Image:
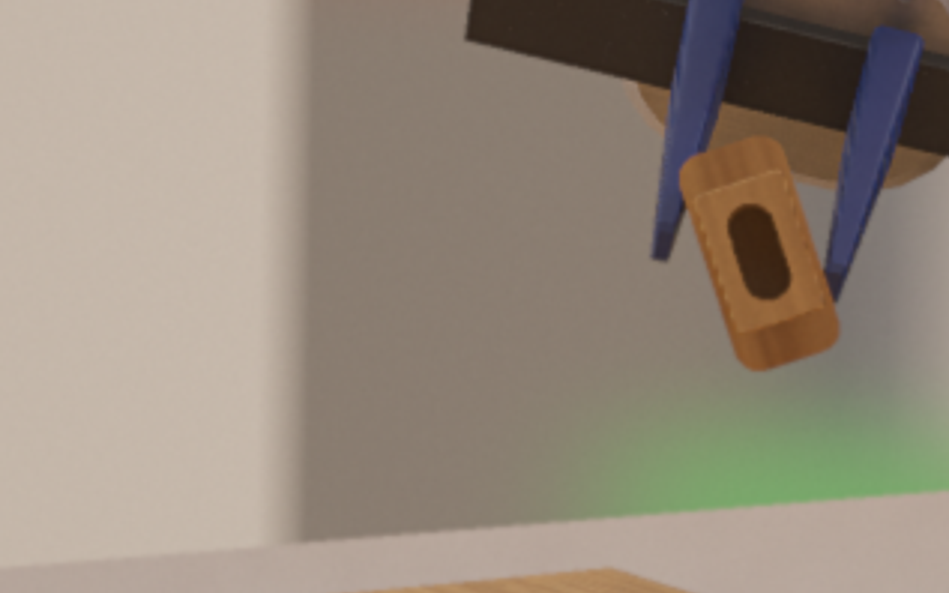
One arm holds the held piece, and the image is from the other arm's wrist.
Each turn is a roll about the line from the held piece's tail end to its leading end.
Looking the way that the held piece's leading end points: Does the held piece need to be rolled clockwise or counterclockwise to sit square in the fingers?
Counterclockwise
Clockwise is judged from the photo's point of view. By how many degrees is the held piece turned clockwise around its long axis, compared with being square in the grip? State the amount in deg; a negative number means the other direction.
-32
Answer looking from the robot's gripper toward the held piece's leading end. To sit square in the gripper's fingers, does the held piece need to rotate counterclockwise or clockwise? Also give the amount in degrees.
Counterclockwise, 32 degrees
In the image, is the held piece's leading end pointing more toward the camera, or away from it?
Toward
